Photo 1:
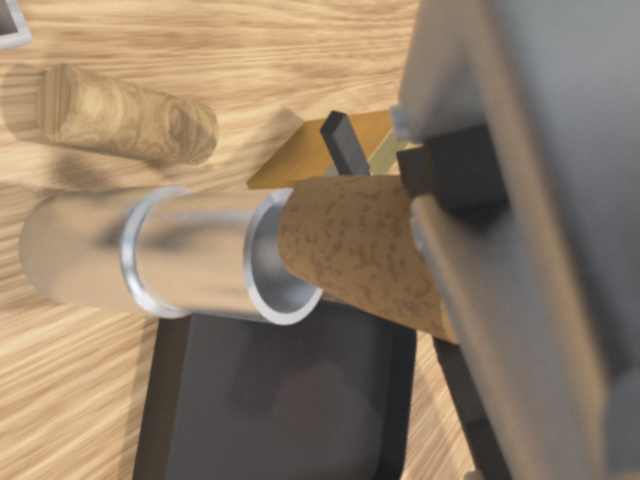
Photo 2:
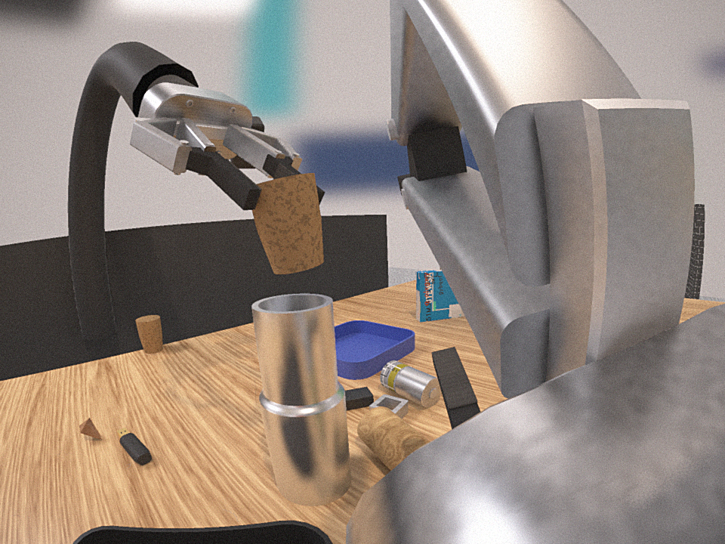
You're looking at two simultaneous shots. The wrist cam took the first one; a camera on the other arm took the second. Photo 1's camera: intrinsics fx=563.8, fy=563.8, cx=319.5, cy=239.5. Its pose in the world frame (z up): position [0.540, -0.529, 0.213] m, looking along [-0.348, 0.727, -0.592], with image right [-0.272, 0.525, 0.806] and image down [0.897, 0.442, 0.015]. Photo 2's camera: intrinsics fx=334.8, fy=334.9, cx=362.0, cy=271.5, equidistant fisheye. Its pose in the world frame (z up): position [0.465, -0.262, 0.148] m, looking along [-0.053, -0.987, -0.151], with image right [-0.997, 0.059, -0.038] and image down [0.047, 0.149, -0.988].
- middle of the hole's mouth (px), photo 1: [290, 256]
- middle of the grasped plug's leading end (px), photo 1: [311, 227]
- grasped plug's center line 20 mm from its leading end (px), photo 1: [379, 242]
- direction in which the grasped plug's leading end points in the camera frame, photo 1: [-0.80, -0.19, 0.57]
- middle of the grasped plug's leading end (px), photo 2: [298, 266]
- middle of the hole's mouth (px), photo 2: [292, 302]
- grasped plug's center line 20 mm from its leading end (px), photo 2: [289, 227]
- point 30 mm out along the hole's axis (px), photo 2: [287, 238]
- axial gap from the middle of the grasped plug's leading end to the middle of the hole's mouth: 15.4 mm
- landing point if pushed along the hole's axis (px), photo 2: [300, 296]
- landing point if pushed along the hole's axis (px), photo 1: [265, 227]
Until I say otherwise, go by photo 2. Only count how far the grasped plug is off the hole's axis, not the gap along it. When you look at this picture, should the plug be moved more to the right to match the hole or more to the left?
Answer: left
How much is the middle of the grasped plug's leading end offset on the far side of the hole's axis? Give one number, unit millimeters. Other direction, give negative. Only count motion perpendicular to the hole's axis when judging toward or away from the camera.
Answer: 12.6
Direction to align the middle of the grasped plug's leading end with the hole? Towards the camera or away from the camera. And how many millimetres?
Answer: 12.6 mm towards
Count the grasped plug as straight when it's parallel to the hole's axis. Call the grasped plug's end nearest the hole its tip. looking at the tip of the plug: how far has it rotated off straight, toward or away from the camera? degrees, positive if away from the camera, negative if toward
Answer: +4°
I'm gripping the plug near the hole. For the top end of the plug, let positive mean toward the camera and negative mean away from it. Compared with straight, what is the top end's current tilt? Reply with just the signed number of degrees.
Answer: 4
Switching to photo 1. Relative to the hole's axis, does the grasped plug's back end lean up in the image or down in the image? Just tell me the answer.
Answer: down
